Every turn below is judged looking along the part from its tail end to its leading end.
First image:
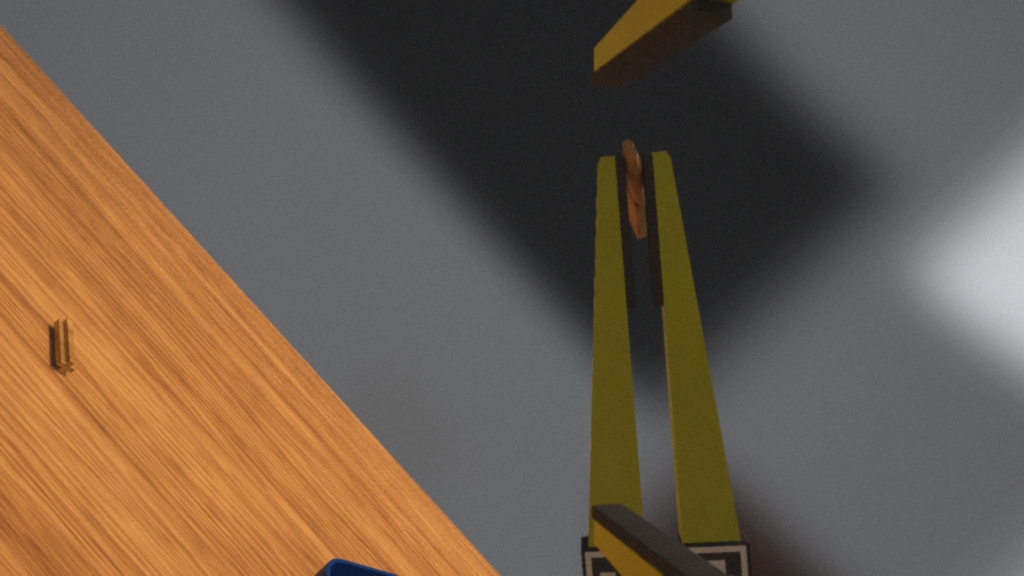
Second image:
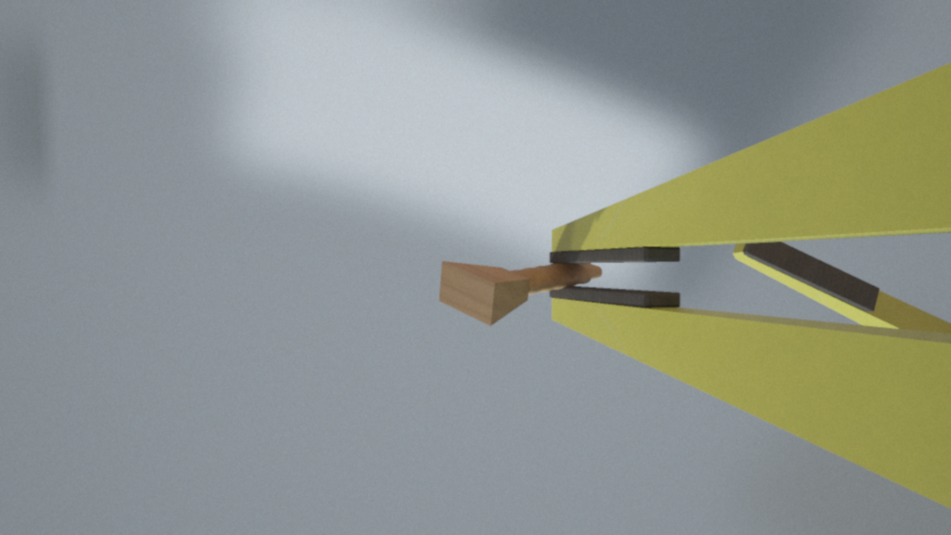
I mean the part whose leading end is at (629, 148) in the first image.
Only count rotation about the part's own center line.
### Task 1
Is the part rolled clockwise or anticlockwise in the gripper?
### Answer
clockwise
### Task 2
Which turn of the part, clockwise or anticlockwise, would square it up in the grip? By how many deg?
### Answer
15° anticlockwise
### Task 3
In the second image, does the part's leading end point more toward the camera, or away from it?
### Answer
away
